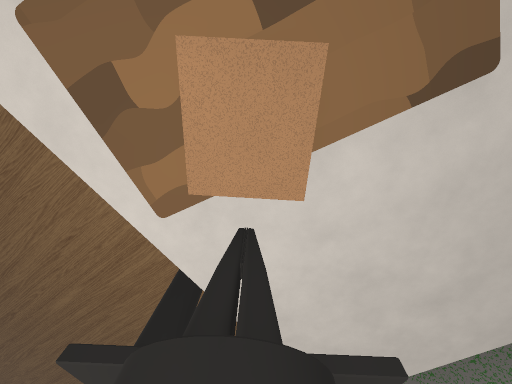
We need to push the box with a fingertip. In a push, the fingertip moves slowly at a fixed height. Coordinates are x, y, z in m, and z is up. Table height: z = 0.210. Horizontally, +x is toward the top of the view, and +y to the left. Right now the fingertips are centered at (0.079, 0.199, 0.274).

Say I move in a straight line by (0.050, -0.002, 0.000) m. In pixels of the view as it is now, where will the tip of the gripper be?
(247, 173)

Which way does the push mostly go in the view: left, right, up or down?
up

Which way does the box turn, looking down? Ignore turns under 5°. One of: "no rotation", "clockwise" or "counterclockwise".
no rotation

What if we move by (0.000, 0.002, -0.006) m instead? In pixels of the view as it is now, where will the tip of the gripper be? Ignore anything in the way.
(244, 230)

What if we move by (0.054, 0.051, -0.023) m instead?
(186, 162)

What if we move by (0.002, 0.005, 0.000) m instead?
(239, 231)

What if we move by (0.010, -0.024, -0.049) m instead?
(272, 200)

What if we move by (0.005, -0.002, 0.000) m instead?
(249, 229)

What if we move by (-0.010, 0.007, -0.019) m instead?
(241, 231)

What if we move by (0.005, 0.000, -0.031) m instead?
(248, 212)

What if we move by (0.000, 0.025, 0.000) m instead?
(216, 233)
